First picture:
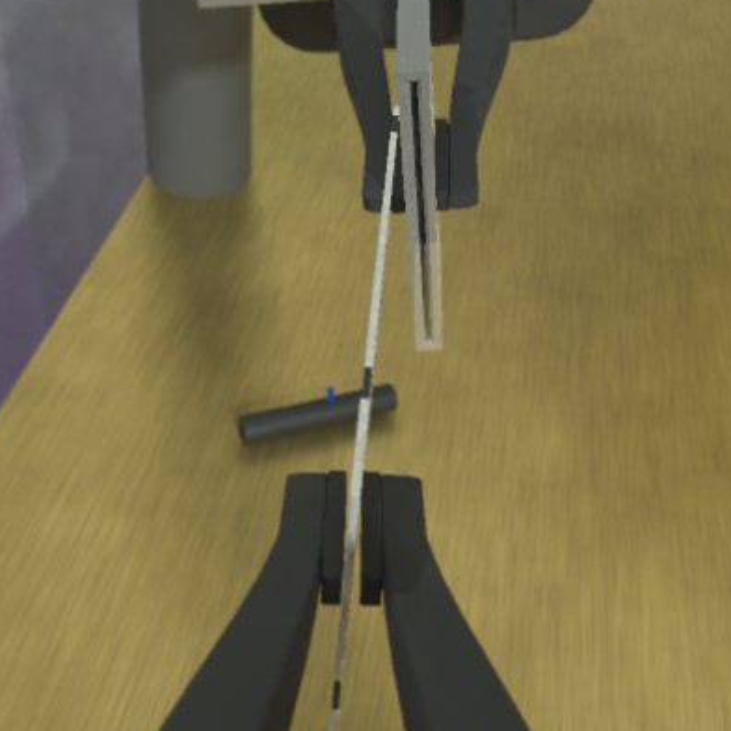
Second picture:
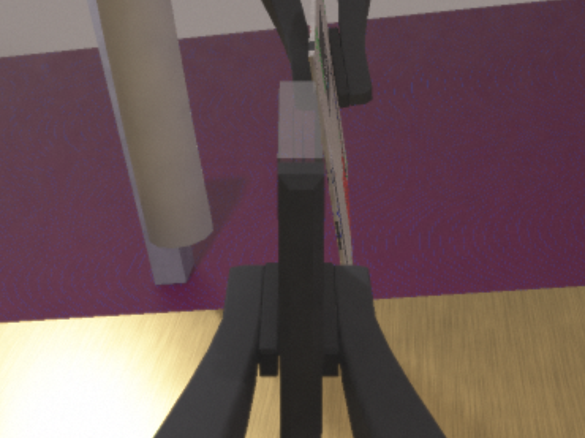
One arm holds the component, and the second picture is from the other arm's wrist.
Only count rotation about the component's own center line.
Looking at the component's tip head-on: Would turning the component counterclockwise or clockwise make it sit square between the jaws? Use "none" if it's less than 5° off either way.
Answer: none
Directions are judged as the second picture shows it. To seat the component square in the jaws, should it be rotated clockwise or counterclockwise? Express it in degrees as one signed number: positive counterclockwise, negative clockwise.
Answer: -3
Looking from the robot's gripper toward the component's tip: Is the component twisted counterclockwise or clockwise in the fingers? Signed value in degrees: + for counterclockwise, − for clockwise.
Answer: -3
